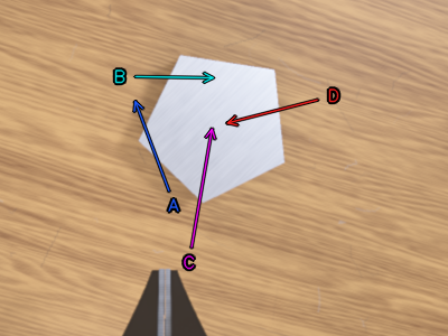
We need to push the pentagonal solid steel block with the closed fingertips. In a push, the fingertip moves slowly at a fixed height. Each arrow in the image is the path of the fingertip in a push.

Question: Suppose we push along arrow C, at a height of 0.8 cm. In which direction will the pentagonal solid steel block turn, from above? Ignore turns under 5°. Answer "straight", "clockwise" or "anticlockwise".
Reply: straight

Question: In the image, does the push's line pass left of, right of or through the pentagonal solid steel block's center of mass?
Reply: Through it

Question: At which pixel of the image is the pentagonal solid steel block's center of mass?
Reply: (213, 125)

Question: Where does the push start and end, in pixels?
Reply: From (191, 247) to (211, 129)
